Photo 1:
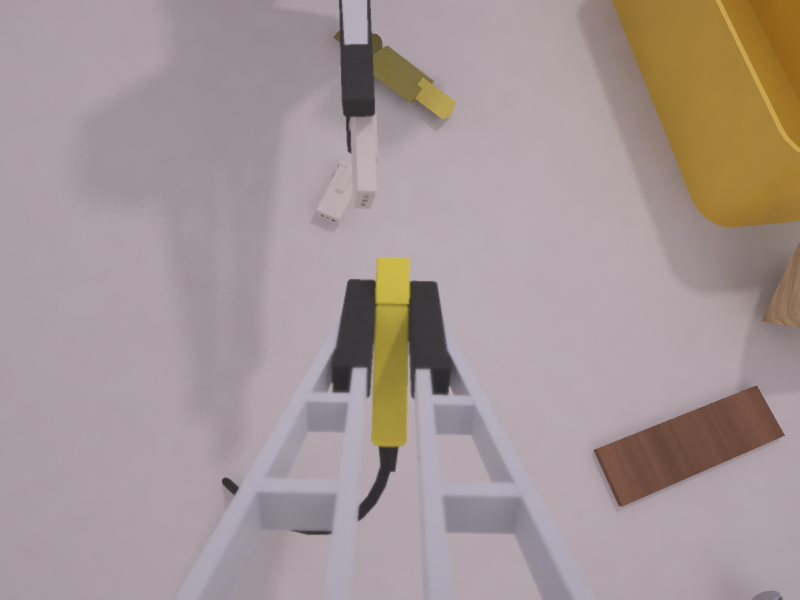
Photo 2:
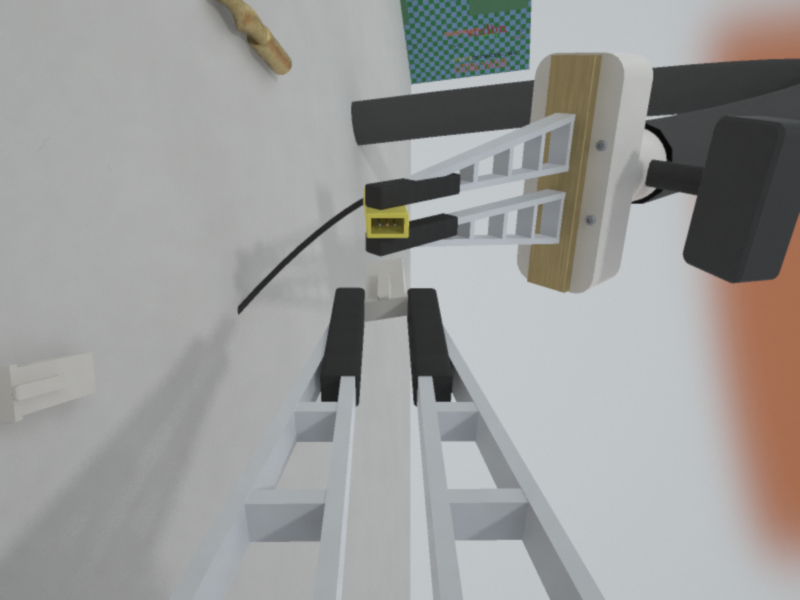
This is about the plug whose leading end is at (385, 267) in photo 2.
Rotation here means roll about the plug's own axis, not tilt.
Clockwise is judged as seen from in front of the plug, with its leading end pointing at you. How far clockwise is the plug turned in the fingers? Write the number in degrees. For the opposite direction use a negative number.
10

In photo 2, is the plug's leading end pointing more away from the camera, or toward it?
Away
